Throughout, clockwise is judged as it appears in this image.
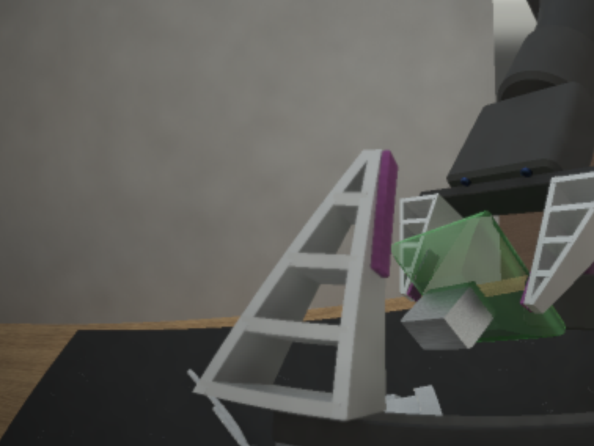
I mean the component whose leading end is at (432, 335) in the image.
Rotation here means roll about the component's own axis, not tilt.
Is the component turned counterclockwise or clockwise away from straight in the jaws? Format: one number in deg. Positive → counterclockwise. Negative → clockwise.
11.0

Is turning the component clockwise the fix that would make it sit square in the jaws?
Yes
